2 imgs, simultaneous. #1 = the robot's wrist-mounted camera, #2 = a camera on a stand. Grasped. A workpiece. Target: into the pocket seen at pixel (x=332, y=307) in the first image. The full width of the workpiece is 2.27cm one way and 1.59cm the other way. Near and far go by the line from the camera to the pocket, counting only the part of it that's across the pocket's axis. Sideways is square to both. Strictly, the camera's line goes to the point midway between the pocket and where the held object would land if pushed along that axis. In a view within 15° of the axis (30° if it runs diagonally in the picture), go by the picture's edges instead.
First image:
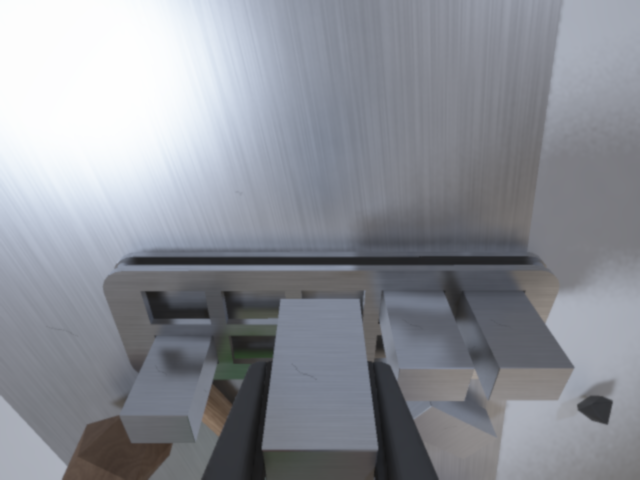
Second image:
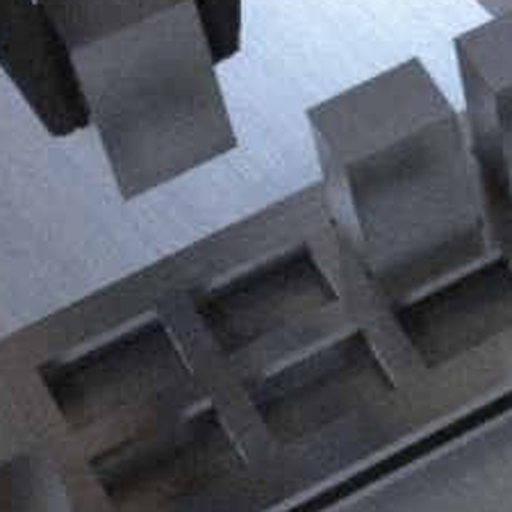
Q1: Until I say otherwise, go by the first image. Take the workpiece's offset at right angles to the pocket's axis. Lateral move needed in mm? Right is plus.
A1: 4 mm
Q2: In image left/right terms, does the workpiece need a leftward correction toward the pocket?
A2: No
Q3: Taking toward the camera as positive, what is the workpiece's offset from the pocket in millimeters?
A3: 21 mm
